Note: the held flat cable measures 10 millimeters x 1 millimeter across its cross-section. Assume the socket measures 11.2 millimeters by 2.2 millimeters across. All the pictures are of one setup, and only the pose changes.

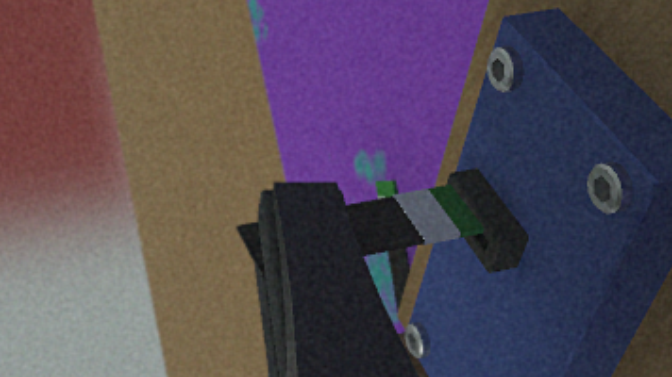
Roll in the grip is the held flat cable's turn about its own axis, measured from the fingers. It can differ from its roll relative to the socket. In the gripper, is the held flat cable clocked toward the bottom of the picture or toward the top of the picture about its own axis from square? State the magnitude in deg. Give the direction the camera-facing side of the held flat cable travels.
0°
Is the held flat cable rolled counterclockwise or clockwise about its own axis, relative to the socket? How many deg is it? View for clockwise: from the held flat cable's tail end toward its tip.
0°
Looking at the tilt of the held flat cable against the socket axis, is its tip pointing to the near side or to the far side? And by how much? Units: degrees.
3° to the far side
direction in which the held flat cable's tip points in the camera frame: [0.96, -0.17, 0.23]

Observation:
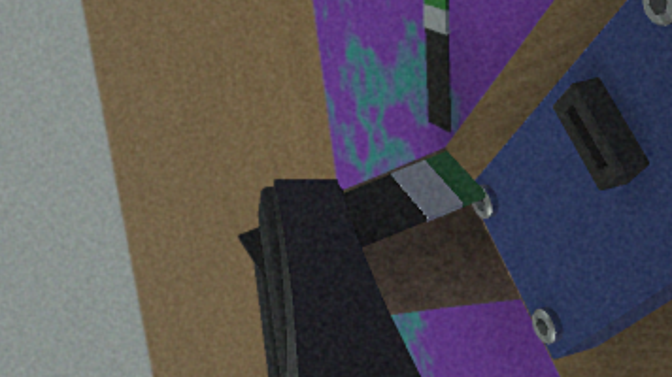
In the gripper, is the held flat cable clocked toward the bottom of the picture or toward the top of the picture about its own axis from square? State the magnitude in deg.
1° down
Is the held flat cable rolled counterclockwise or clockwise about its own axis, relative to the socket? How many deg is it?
19° counterclockwise
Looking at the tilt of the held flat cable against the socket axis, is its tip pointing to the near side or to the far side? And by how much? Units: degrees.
2° to the near side
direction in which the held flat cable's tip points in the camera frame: [0.92, -0.35, 0.16]
